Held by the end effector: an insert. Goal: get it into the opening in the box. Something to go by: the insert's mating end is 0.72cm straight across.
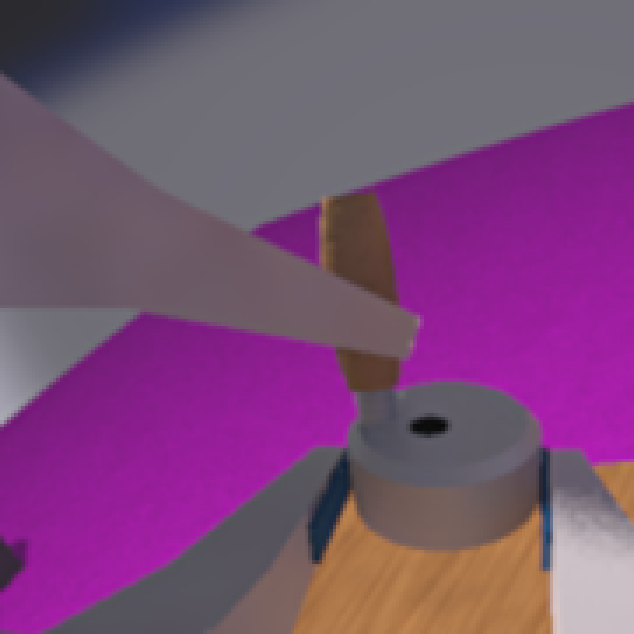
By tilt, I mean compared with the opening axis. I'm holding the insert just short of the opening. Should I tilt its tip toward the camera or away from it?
Away from the camera.
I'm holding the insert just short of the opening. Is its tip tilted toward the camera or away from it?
Toward the camera.
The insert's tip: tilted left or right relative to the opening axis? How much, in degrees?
3.9 degrees right
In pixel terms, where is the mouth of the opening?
(429, 426)
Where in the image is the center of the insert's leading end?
(378, 420)
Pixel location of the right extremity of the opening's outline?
(450, 424)
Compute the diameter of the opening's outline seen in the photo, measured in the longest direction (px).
42
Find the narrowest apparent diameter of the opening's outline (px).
21
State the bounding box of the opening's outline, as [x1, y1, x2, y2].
[408, 415, 450, 437]
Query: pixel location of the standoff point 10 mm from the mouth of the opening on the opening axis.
(426, 376)
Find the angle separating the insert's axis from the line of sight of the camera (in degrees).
77.5
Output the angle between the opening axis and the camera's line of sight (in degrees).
59.5
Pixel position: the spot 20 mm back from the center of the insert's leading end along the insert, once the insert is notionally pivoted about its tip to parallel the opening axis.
(370, 317)
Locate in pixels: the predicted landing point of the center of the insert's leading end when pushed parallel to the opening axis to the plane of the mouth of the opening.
(379, 426)
